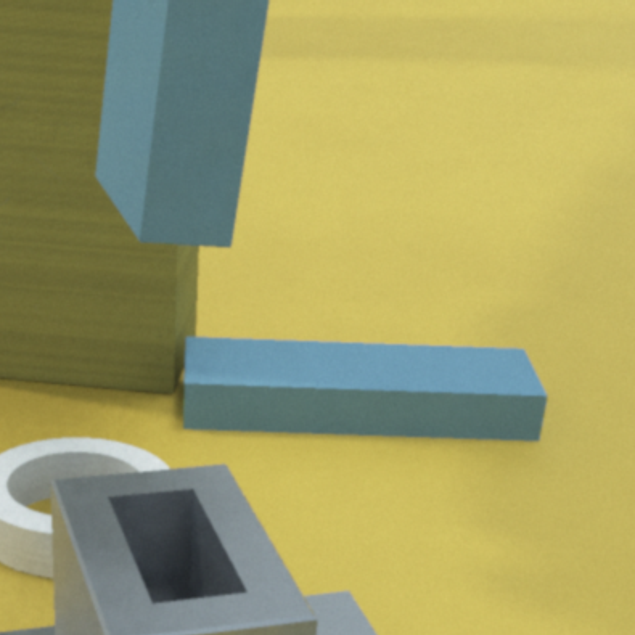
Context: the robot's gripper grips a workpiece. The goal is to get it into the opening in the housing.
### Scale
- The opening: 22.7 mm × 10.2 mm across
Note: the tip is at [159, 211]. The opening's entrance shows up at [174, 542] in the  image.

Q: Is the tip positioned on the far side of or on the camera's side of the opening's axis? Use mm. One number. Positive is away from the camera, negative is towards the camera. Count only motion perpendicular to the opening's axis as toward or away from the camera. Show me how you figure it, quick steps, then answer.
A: Tip at [159, 211], opening at [174, 542]
Gap along the axis ≈ 33.6 mm
Pushed straight in, it lands at [154, 498]
Its miss has a component of 42.8 px away from the camera
Scale that way ≈ 4.45 px/mm
Offset = 42.8 / 4.45 = 9.6 mm
Answer: 9.6

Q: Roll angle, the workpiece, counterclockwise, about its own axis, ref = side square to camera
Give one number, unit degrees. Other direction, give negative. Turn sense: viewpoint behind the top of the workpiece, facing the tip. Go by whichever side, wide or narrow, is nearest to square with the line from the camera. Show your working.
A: Across its tip, its midline runs from [115, 208] to [202, 214]
Square to the camera, that would run from [115, 204] to [204, 218]
So it's rolled about 15° counterclockwise
Answer: 15

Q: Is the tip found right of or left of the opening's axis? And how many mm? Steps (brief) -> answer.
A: Tip at [159, 211], opening at [174, 542]
Gap along the axis ≈ 33.6 mm
Pushed straight in, it lands at [154, 498]
Its miss has a component of 20.3 px left
Scale that way ≈ 8.89 px/mm
Offset = 20.3 / 8.89 = 2.3 mm
Answer: left, 2.3 mm

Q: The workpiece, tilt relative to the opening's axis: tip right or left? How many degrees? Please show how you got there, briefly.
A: Tip at [159, 211]
10 mm back along its center line: [172, 111]
If it were straight, that would be at [161, 110]
The difference has a component of 10.8 px right
At about 10.18 px/mm, that's 10.8 / 10.18 = 1.1 mm
Its top leans asin(1.1 / 10) = 6° that way, so its tip points left
Answer: left, 6°

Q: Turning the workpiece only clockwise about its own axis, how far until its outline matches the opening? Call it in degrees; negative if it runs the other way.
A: 0

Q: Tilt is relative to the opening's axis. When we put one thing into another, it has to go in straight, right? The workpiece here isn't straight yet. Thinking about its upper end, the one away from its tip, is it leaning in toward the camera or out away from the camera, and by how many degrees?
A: Out away from the camera, 2 degrees.

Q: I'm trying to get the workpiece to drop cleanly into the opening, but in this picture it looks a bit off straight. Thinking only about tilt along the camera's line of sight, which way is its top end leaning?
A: Away from the camera

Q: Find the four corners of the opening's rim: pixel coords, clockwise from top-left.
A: [108, 497], [193, 488], [247, 592], [152, 603]

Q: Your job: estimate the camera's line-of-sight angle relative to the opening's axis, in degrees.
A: 59°

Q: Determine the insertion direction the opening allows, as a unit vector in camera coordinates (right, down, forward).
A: [-0.04, 0.84, 0.54]

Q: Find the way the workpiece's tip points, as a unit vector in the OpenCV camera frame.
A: [-0.15, 0.85, 0.50]

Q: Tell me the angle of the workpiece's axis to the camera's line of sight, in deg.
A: 75°
